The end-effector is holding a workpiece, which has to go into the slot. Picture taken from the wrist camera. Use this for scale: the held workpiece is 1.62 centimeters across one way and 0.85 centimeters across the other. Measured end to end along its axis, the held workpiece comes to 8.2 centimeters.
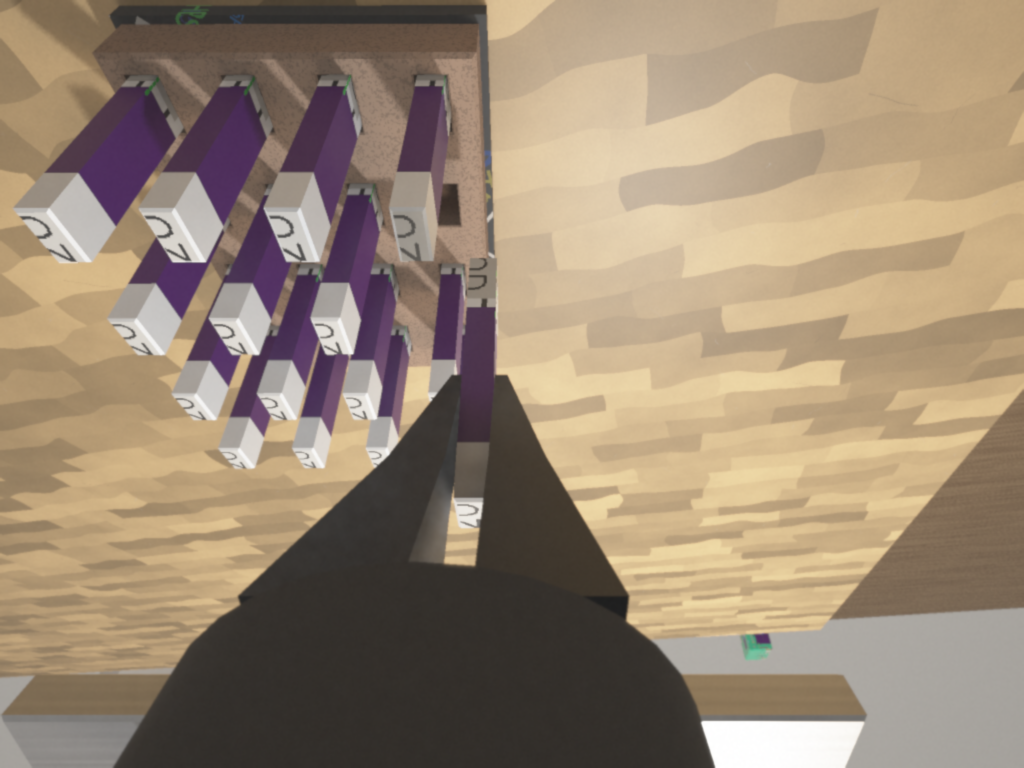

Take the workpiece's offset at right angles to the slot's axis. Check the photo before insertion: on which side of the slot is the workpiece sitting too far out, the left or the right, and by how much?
The right, 15 mm
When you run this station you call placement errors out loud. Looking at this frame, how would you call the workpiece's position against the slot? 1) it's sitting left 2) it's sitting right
2
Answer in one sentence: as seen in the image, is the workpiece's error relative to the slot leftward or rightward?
Its error is rightward.
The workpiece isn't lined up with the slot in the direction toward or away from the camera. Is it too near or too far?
Too near
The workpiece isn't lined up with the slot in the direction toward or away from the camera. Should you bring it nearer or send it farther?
Farther
